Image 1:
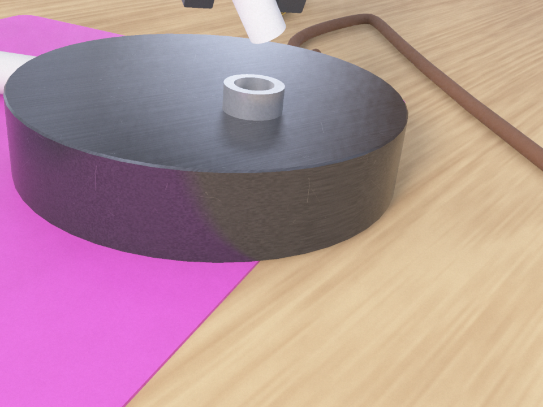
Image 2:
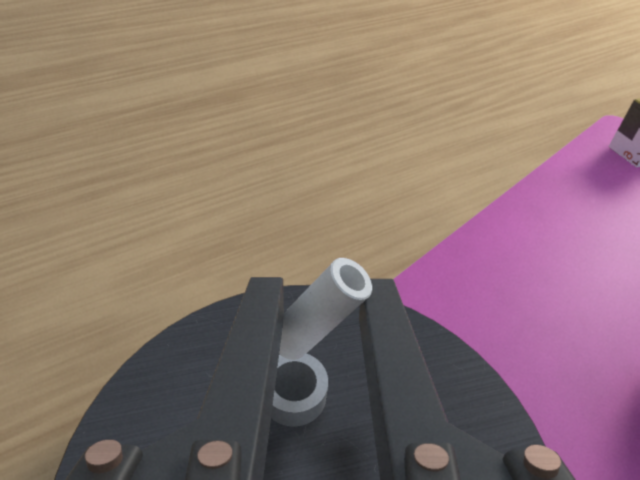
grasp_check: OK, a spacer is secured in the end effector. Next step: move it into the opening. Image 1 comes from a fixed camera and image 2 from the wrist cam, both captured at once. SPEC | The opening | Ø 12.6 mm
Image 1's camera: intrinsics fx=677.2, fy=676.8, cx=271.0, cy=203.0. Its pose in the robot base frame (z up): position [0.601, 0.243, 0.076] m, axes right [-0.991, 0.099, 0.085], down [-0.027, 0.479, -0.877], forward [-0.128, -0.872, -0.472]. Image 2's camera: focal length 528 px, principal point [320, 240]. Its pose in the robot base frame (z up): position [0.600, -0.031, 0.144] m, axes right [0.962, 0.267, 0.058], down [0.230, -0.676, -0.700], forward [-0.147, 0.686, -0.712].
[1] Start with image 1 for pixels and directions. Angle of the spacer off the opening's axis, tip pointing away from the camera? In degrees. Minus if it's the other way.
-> 11
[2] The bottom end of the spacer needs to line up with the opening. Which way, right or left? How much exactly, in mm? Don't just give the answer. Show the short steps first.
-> Tip at [268, 33], opening at [254, 83]
Gap along the axis ≈ 16.4 mm
Pushed straight in, it lands at [263, 86]
Its miss has a component of 9.4 px right
Scale that way ≈ 3.25 px/mm
Offset = 9.4 / 3.25 = 2.9 mm
Answer: left, 2.9 mm
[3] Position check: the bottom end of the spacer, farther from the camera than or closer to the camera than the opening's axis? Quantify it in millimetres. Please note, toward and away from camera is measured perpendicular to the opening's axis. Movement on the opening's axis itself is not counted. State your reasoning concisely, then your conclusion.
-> Image 1: tip at [268, 33], opening at [254, 83]
Image 2: tip at [288, 339], opening at [294, 380]
Let g be the gap along the axis, d the offset away from image 1's camera, and s the offset to the right in image 1
s ≈ 2.9 mm
In image 1 it looks 15.1 mm out along the axis: 0.95 g + 0.31 d = 15.1
In image 2 it looks 10.3 mm out along the axis: 0.49 g - 0.81 d + 0.32 s = 10.3
Solving: g = 16.4 mm, d = -1.6 mm
Answer: closer, 1.6 mm
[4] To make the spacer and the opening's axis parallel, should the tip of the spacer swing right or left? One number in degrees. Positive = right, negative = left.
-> -26
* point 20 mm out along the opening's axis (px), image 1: [259, 18]
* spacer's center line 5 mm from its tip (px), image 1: [261, 18]
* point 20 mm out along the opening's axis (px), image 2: [296, 340]
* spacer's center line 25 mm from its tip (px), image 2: [340, 288]
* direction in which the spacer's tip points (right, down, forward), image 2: [-0.53, 0.59, 0.61]
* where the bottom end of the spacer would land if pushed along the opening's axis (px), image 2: [287, 372]
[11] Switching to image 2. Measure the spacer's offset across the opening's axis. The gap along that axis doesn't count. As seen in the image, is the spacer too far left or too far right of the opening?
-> Too far left
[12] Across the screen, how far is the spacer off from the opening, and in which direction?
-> 2.1 mm to the left
